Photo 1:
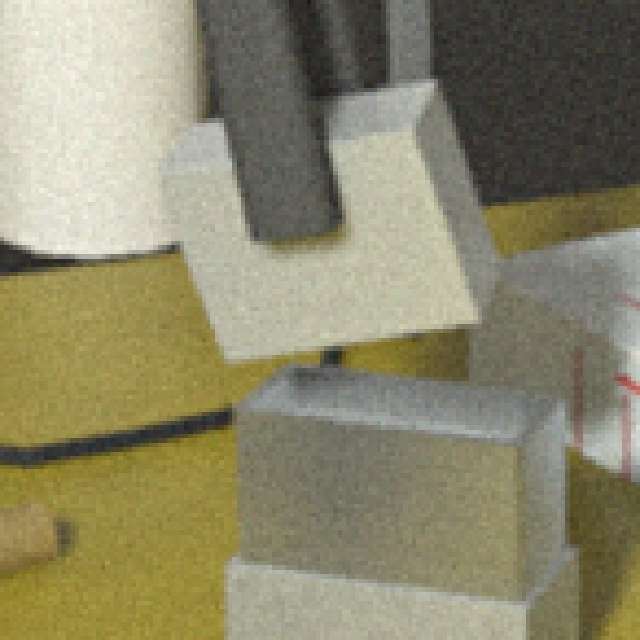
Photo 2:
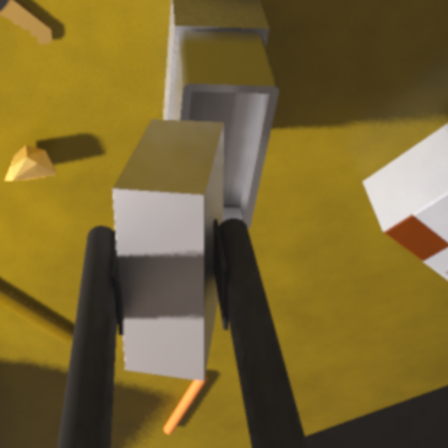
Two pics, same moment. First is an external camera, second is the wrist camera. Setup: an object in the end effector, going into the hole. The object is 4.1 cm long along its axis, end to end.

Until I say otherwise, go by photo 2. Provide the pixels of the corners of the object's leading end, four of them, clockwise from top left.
(151, 119), (224, 122), (221, 280), (157, 273)

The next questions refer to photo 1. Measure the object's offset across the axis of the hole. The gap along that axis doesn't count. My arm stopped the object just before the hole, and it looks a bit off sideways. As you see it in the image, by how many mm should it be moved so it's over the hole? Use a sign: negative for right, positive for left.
-7 mm

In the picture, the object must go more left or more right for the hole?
More right

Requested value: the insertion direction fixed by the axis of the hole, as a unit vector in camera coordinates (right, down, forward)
[0.00, 0.96, 0.29]

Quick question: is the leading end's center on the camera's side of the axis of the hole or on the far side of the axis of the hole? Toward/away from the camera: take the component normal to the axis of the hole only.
Camera's side

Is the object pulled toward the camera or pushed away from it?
pulled

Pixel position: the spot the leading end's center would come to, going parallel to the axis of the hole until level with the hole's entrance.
(366, 422)

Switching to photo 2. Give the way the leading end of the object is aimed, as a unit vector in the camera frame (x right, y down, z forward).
[0.24, -0.42, 0.88]

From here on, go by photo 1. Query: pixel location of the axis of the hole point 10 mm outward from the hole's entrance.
(400, 355)

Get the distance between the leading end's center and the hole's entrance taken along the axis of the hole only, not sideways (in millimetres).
22 mm

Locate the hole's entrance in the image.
(400, 403)

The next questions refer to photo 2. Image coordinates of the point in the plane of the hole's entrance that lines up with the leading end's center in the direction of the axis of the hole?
(184, 156)

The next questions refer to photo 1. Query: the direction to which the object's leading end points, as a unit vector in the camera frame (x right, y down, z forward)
[0.29, 0.87, 0.40]

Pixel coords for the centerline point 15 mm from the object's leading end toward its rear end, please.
(340, 248)

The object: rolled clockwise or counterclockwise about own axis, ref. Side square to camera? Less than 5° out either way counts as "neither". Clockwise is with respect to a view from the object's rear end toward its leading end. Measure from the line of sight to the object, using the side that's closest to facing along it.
Clockwise

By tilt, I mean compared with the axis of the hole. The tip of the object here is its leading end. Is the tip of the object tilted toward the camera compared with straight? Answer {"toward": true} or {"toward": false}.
{"toward": false}

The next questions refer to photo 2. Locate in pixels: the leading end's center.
(188, 203)

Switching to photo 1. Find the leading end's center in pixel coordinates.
(364, 316)

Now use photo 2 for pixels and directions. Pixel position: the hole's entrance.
(219, 163)

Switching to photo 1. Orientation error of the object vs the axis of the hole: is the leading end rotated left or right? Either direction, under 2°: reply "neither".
Right

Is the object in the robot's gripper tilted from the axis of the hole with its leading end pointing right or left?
Right

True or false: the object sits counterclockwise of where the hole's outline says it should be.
True.

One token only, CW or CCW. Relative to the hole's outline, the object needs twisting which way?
CW

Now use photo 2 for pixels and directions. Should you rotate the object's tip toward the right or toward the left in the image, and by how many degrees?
Toward the left, 10°
